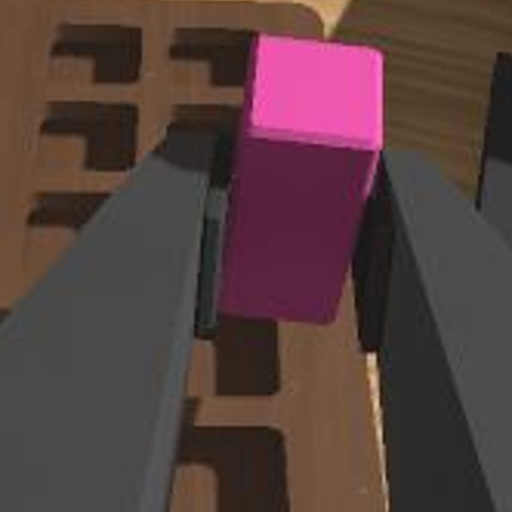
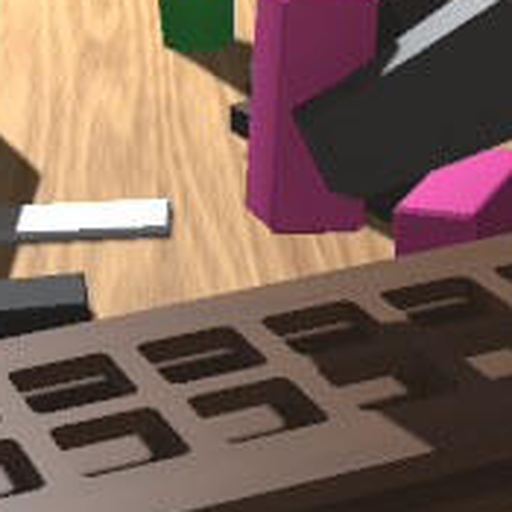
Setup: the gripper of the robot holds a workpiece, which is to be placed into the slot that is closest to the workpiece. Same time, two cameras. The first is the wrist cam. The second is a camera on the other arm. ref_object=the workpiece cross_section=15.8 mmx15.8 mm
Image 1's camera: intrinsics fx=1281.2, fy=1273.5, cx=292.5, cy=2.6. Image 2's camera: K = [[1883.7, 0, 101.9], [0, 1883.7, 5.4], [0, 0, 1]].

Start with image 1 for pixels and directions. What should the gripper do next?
Swing the workpiece's rear end 2 deg left and 7 deg farther from the camera, pivoting on its tip. Twist it 6 deg counterclockwise, as seen from its rear end. Move the workpiece 7.1 mm left and 0.8 mm closer to the camera. Then guide it straight in.
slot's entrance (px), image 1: [220, 346]
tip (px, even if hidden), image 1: [278, 273]
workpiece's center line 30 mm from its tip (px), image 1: [306, 133]
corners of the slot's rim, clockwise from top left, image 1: [161, 299], [276, 300], [282, 396], [159, 396]
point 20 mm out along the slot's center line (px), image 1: [228, 252]
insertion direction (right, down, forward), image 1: [-0.09, 0.80, 0.60]
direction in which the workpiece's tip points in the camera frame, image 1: [-0.12, 0.71, 0.70]
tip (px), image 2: [302, 220]
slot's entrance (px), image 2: [325, 326]
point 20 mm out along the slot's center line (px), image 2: [320, 210]
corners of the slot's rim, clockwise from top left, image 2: [256, 318], [349, 298], [397, 335], [300, 357]
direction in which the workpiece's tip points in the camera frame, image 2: [-0.04, 0.98, 0.17]
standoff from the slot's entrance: 16.0 mm
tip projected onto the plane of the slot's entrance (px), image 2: [307, 311]
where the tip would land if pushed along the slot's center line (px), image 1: [269, 346]
